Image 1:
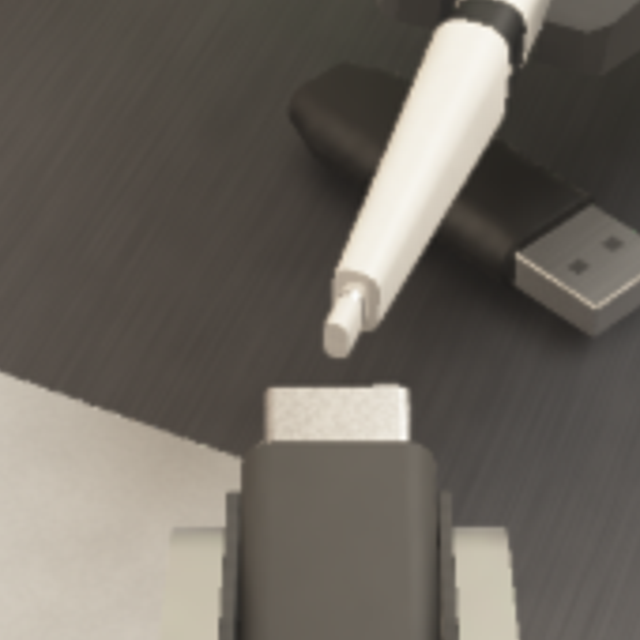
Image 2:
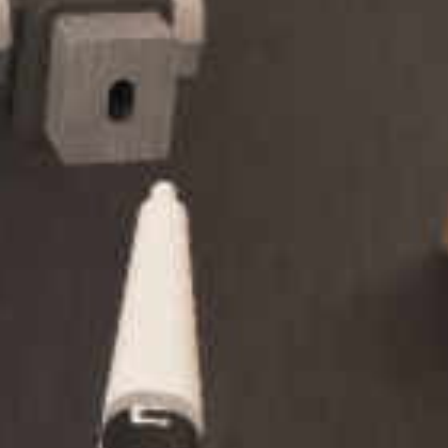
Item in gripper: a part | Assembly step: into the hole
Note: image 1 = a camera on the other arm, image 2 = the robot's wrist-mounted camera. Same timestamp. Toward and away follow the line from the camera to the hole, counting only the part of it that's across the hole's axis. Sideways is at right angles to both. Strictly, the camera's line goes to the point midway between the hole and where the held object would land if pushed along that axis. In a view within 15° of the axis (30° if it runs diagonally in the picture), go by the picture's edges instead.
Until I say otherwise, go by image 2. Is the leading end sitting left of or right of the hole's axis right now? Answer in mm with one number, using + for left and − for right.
+1.9
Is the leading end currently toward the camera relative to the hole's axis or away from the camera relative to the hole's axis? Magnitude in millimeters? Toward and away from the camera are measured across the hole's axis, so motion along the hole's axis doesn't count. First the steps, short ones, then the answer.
Image 2: leading end at (162, 201), hole at (121, 101)
Image 1: leading end at (336, 341), hole at (337, 441)
Let g be the gap along the axis, d the offset away from image 2's camera, and s the offset to the right in image 2
s ≈ -1.9 mm
In image 2 it looks 8.5 mm out along the axis: 0.52 g + 0.85 d + 0.01 s = 8.5
In image 1 it looks 7.4 mm out along the axis: 0.78 g - 0.51 d + 0.37 s = 7.4
Solving: g = 12.1 mm, d = 2.6 mm
So: Away, 2.6 mm
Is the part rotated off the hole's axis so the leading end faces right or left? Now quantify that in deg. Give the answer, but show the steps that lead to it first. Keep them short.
Leading end at (162, 201)
30 mm back along its center line: (149, 432)
If it were straight, that would be at (306, 412)
The difference has a component of 138.8 px left
At about 14.91 px/mm, that's 138.8 / 14.91 = 9.3 mm
Its rear end leans asin(9.3 / 30) = 18° that way, so its leading end points right
So: Right, 18°
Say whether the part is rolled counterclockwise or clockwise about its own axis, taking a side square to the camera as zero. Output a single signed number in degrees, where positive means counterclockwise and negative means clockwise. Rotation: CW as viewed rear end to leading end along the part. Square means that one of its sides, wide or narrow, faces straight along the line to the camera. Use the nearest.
-3
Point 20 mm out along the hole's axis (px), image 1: (334, 233)
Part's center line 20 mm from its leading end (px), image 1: (421, 171)
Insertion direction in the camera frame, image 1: [0.01, 0.83, -0.55]
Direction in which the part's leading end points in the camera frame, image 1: [-0.34, 0.75, -0.56]
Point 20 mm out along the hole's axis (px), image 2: (200, 213)
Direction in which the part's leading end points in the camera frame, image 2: [0.01, -0.56, 0.83]
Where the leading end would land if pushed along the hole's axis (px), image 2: (117, 135)
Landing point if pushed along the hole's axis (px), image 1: (337, 469)
